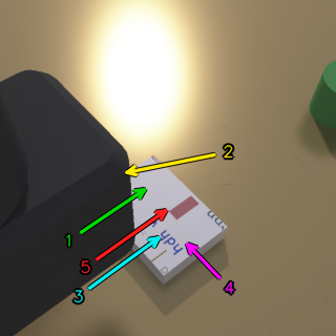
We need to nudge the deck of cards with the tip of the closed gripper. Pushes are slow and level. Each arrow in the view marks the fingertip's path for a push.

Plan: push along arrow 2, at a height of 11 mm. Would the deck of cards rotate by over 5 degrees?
Yes

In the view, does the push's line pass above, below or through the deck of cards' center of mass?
Above it

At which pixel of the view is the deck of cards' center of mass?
(158, 216)

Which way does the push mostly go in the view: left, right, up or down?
left

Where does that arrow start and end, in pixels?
From (214, 154) to (127, 172)
